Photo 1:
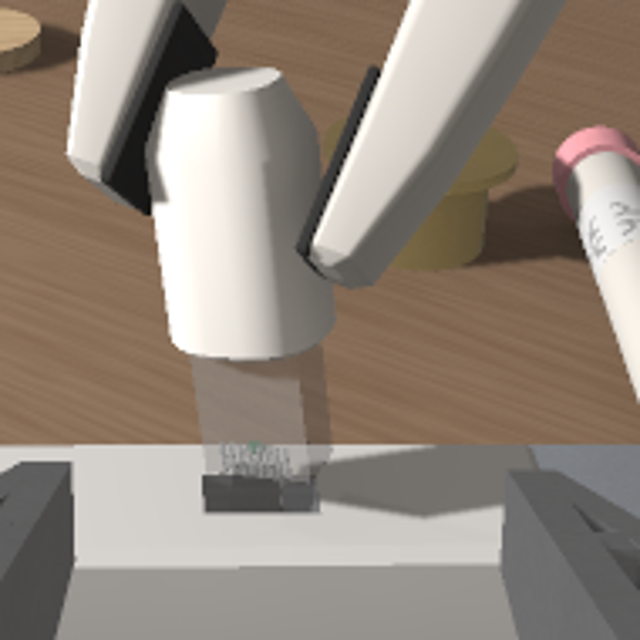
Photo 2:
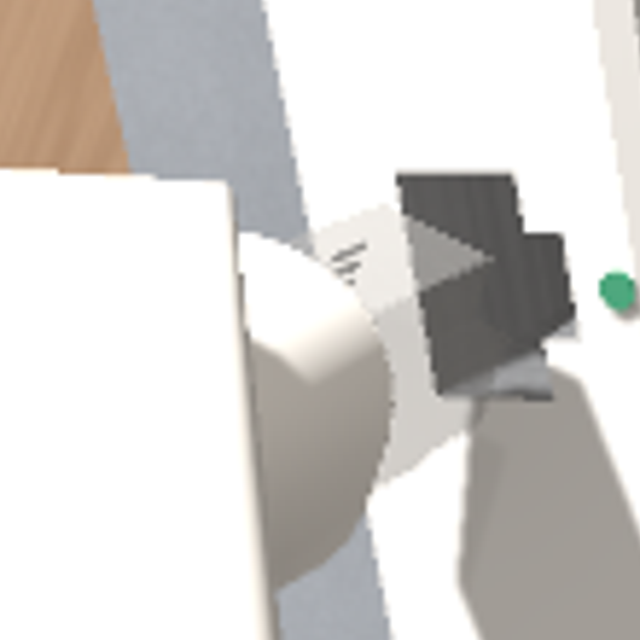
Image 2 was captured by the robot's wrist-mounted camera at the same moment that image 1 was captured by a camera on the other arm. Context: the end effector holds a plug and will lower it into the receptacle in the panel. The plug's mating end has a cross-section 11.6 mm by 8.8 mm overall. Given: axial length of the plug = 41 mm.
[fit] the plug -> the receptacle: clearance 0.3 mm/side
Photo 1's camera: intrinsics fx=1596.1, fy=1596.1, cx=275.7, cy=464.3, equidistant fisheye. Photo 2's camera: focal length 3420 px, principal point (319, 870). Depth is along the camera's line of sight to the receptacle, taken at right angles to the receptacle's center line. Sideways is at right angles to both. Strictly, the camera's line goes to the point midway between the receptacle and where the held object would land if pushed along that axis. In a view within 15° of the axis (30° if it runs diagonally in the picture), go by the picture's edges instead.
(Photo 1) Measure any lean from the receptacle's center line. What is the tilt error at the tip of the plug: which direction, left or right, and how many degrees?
Right, 8.6°
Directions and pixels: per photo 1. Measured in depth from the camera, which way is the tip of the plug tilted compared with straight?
Toward the camera
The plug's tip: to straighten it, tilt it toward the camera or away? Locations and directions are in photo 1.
Away, by 5.1°.
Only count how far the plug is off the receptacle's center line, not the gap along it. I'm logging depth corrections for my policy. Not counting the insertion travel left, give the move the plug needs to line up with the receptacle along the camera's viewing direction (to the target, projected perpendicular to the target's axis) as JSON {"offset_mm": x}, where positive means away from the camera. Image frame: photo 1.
{"offset_mm": 1}
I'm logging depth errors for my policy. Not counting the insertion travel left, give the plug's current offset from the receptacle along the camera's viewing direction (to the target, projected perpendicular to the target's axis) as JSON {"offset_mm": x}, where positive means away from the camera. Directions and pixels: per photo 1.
{"offset_mm": -1}
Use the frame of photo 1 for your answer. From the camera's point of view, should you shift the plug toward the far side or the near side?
The far side
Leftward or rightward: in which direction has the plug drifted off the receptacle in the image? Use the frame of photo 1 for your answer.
Rightward
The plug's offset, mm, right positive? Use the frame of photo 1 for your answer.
1 mm
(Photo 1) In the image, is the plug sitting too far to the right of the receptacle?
Yes
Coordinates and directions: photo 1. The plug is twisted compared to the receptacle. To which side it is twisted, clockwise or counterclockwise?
Clockwise
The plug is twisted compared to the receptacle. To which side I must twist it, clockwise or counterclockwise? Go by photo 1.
Counterclockwise
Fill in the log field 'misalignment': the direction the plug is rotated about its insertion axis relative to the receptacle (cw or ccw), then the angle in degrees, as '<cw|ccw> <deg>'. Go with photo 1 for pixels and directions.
cw 26.1
